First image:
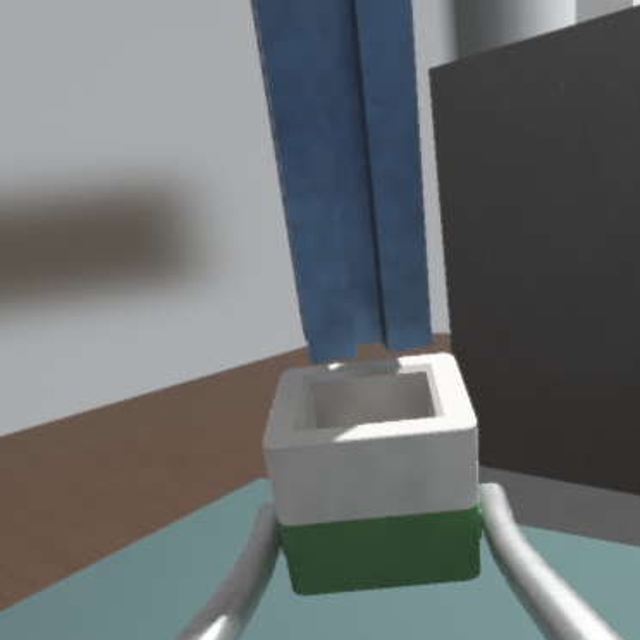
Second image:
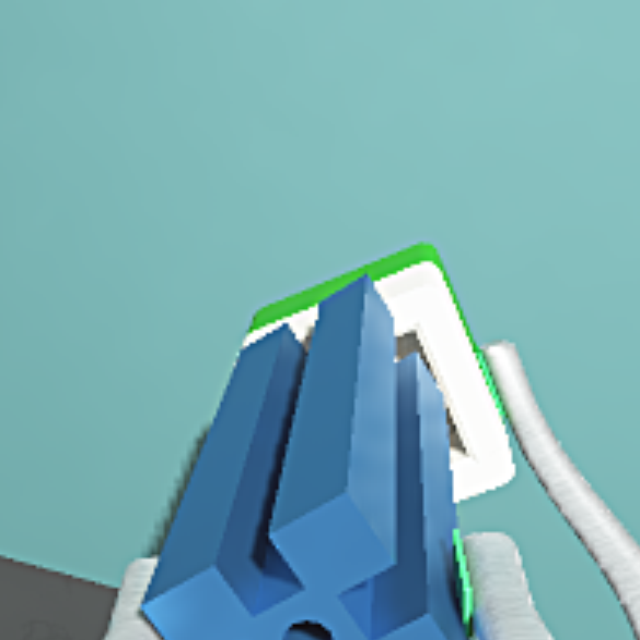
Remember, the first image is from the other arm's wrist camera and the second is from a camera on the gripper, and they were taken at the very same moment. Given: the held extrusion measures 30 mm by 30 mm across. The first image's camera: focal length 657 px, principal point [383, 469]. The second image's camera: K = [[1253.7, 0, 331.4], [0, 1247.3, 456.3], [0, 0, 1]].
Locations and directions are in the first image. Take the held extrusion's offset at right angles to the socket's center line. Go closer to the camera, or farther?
Closer.

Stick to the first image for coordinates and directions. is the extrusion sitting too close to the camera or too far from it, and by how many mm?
too far from the camera, 16 mm

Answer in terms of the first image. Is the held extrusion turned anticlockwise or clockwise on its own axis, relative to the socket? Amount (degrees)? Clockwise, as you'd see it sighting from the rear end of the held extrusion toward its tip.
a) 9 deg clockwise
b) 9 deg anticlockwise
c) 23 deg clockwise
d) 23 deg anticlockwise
b

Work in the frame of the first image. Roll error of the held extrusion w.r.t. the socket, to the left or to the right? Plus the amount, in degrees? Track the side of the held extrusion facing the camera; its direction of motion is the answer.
Right, 9 deg

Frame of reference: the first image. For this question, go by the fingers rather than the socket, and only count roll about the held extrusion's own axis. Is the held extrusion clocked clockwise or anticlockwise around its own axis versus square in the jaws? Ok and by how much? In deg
Anticlockwise, 28 deg

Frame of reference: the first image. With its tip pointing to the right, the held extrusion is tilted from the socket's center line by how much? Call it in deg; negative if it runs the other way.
0

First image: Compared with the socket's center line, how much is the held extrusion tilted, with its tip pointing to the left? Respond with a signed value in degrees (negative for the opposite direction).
0
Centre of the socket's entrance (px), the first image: [367, 394]
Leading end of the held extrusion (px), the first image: [363, 336]
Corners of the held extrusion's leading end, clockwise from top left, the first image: [302, 328], [406, 313], [432, 345], [311, 364]
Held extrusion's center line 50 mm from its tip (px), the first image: [339, 123]
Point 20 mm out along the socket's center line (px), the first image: [359, 315]
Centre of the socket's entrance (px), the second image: [374, 423]
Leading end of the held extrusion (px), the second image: [343, 372]
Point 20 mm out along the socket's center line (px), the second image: [373, 457]
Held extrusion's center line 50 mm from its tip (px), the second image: [331, 464]
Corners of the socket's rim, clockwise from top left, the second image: [278, 385], [415, 331], [469, 460], [336, 509]
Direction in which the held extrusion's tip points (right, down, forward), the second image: [0.05, -0.37, 0.93]
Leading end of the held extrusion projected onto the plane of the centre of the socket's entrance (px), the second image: [344, 358]
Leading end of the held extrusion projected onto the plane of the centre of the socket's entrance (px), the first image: [367, 370]

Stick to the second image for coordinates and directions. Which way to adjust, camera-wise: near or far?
Far.
